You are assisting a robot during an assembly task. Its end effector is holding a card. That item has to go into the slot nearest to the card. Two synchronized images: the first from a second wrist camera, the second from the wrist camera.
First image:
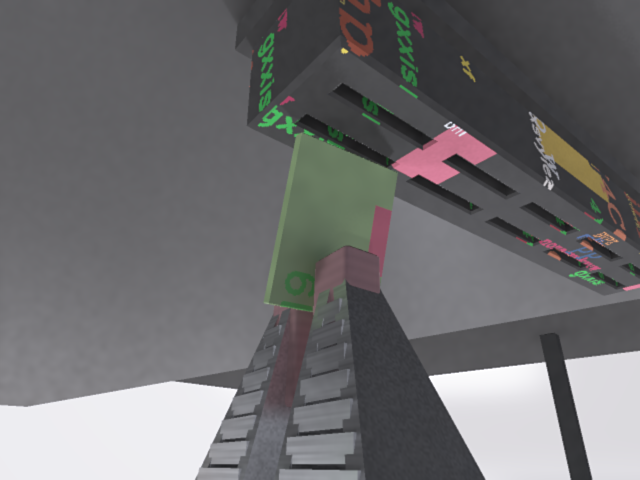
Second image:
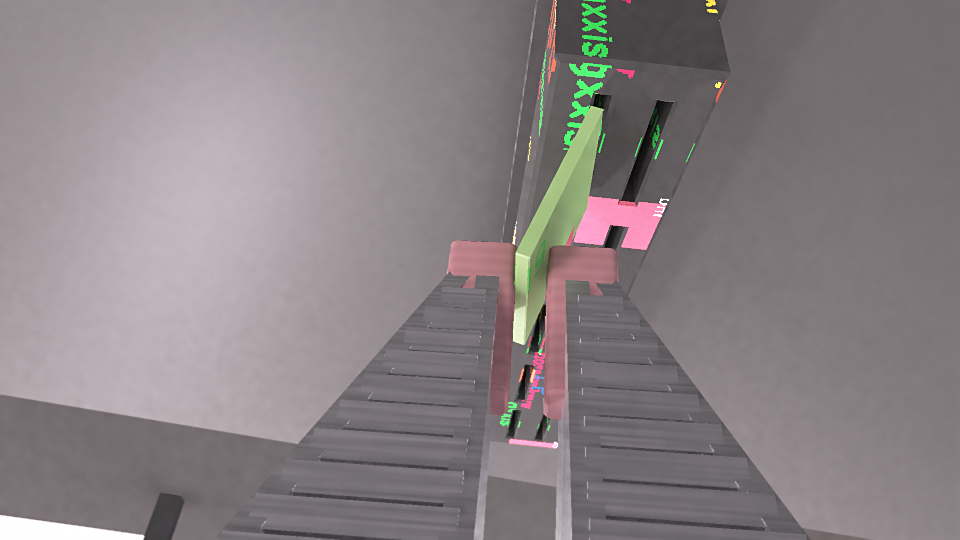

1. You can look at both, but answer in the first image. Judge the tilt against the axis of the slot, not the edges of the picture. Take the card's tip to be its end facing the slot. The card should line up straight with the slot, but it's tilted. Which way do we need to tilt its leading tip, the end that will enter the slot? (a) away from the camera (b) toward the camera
a

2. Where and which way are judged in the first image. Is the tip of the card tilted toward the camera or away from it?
toward

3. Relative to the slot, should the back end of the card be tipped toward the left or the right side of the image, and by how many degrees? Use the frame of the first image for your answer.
Toward the right side, 12 degrees

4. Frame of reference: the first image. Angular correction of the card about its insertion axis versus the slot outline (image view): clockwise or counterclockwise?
clockwise

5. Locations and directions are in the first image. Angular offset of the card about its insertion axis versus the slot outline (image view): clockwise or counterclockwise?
counterclockwise
